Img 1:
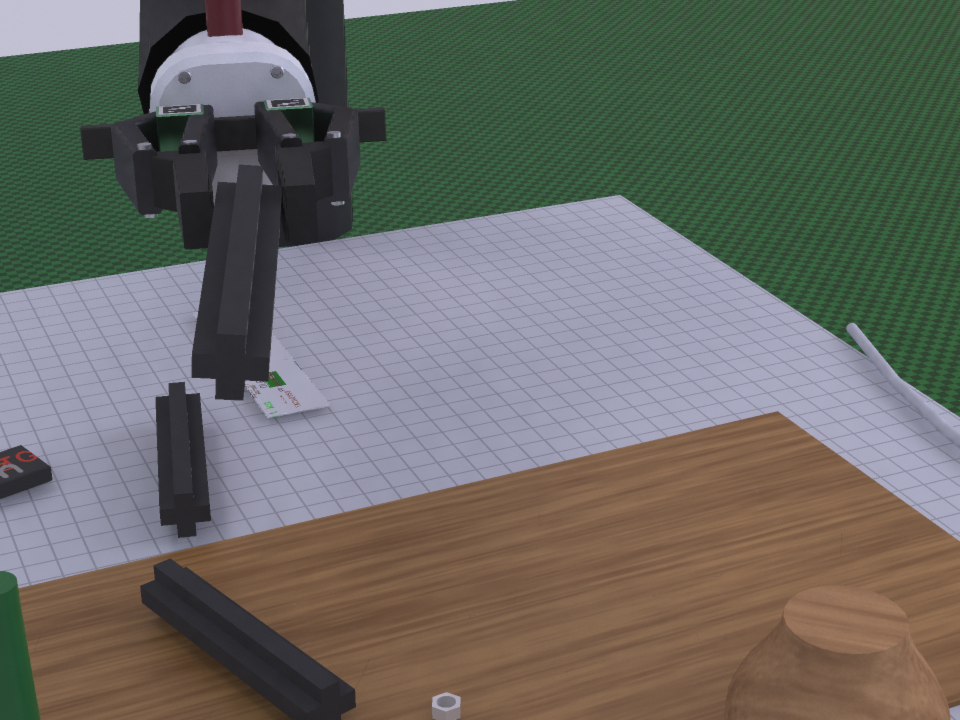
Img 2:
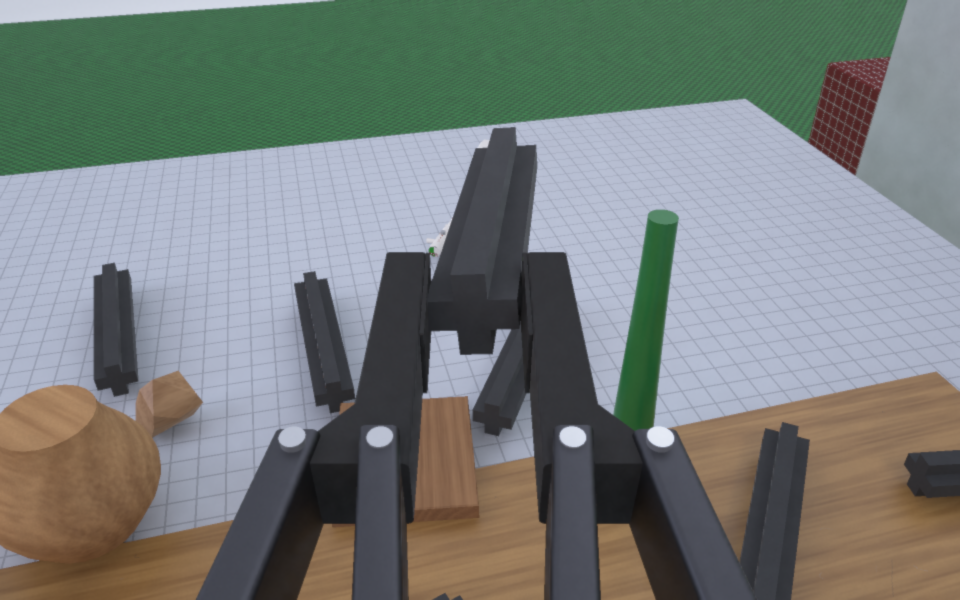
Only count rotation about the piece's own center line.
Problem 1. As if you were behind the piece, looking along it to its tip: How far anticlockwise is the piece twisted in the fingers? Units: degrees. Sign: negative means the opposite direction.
5

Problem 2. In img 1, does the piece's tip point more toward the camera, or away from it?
Toward

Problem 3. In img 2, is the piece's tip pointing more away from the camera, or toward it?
Away

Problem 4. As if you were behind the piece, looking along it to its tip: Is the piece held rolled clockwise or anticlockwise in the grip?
Anticlockwise
